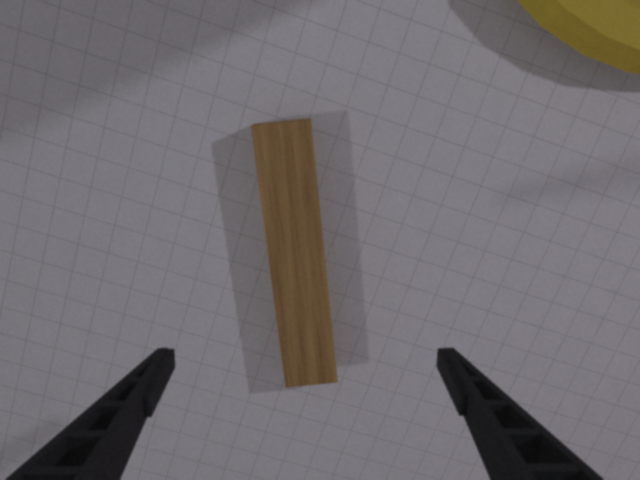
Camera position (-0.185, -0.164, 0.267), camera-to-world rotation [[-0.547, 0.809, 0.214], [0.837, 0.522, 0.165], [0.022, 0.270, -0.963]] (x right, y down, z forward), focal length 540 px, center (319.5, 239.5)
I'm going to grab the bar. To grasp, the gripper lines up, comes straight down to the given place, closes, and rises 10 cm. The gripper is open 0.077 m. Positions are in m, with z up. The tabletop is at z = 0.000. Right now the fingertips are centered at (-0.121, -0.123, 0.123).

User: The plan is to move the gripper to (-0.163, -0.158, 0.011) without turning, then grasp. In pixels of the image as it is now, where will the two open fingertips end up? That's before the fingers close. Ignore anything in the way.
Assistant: (210, 134) and (375, 136)

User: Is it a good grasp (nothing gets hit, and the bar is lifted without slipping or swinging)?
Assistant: Yes.

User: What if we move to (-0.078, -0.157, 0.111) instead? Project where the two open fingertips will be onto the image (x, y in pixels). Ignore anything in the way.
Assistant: (25, 389) and (265, 389)

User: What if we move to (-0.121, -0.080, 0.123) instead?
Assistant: (298, 425) and (547, 424)

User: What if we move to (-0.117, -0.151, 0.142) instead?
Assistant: (52, 351) and (357, 351)

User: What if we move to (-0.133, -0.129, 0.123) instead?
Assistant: (177, 313) and (444, 313)
